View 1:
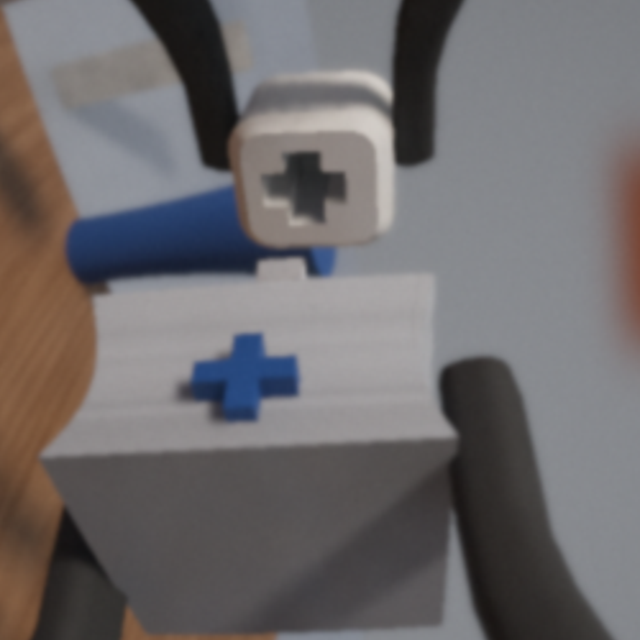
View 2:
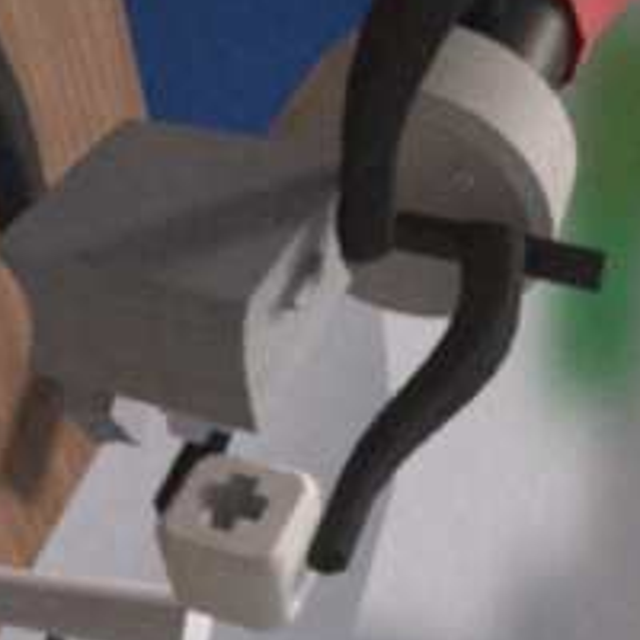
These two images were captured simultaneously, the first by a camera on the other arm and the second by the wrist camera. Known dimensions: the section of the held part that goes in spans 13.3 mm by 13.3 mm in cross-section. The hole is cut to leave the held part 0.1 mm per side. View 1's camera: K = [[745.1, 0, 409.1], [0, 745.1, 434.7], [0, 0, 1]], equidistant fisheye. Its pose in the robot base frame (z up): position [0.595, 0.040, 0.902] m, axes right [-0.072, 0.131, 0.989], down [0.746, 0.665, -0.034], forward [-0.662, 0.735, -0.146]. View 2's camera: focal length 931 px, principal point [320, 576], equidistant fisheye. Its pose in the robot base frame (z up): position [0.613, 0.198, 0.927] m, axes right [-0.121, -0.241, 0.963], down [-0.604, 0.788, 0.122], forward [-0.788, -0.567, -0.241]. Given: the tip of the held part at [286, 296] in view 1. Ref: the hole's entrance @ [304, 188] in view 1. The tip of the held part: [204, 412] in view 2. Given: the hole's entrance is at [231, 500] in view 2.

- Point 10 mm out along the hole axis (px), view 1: [296, 221]
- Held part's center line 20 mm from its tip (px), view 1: [278, 402]
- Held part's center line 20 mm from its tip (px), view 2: [192, 317]
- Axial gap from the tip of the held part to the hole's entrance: 24.9 mm
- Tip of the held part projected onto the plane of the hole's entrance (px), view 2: [224, 513]
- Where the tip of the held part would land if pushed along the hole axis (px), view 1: [306, 205]
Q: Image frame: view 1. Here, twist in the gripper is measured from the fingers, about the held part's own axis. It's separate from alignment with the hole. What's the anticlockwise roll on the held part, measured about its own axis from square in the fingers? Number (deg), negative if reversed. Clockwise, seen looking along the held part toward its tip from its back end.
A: -22.1
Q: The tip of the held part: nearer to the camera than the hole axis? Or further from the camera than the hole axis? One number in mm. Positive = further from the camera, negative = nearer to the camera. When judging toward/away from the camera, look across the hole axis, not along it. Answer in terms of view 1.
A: 2.9
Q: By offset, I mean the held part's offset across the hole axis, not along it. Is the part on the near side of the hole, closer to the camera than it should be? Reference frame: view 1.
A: No
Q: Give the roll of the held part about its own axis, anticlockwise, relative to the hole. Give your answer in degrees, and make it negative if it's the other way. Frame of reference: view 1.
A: 0.1
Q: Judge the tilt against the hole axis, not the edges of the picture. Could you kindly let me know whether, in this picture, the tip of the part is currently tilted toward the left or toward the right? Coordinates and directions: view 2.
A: The tip is tilted toward the left.
